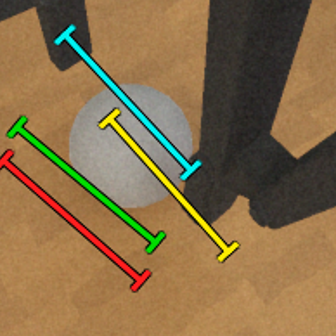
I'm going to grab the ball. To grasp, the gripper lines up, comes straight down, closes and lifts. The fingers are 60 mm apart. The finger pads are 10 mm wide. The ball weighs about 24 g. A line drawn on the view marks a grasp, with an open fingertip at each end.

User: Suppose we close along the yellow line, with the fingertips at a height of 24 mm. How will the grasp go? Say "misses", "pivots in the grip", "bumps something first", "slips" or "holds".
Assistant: bumps something first
